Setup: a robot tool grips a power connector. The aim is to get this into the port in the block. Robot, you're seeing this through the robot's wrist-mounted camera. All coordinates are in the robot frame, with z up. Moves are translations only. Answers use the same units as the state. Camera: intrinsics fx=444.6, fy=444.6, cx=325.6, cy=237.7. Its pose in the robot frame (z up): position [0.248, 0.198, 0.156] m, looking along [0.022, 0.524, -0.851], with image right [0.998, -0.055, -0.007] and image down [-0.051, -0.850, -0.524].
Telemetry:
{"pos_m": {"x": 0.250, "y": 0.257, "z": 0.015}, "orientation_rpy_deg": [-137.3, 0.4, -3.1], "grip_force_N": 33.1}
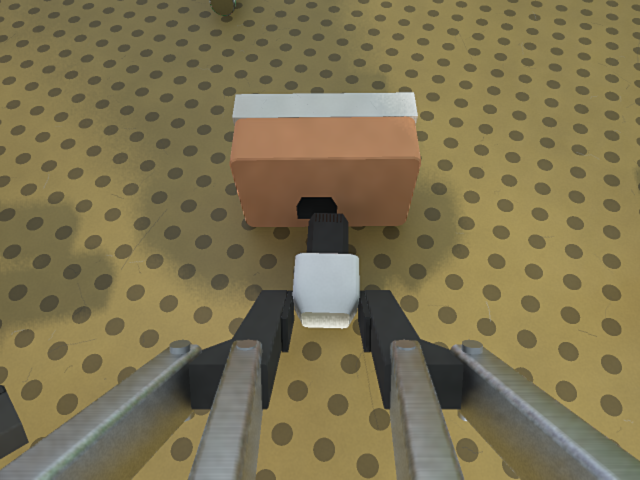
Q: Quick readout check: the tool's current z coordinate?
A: 0.015 m
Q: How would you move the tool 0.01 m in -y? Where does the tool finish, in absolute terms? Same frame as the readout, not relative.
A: {"x": 0.250, "y": 0.247, "z": 0.015}
